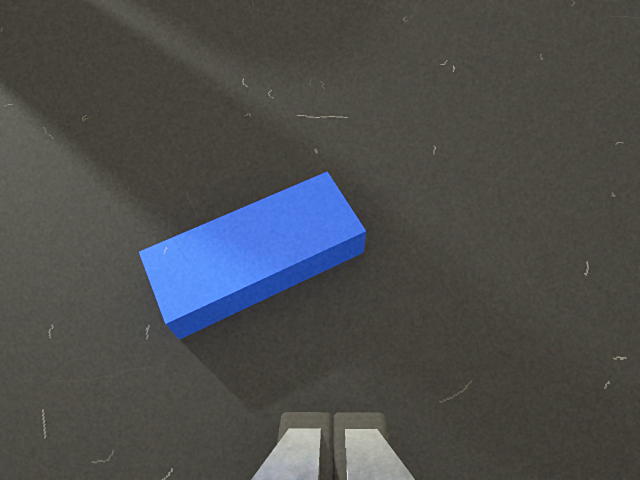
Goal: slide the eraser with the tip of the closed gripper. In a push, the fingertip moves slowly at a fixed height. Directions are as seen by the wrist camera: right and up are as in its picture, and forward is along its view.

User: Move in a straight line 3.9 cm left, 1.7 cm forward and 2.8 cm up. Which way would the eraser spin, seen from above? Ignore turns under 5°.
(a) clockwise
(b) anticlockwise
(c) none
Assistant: a

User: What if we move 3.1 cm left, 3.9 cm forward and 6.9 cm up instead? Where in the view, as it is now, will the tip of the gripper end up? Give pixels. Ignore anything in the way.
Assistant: (226, 148)

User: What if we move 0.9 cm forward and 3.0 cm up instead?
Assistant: (331, 287)

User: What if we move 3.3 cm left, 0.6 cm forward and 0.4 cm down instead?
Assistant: (189, 435)
